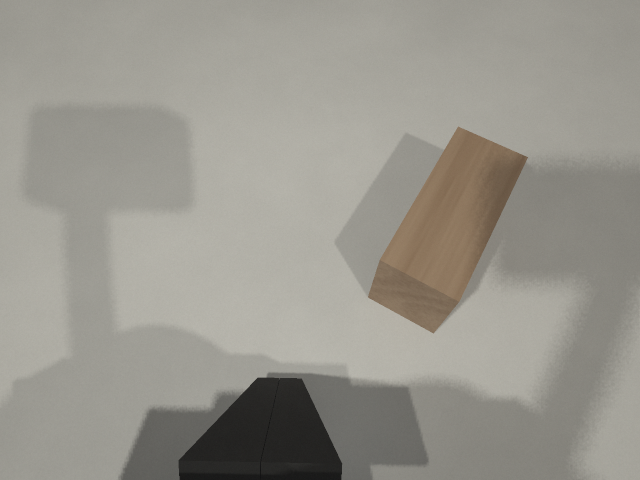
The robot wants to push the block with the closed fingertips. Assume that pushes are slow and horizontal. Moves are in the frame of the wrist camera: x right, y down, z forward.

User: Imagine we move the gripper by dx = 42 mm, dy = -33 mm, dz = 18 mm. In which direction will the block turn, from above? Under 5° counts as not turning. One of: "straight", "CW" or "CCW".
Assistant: straight

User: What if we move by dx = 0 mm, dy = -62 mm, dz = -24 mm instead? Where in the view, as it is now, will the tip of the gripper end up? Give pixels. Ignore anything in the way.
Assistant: [273, 196]

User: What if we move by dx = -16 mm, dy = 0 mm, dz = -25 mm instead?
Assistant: [216, 408]
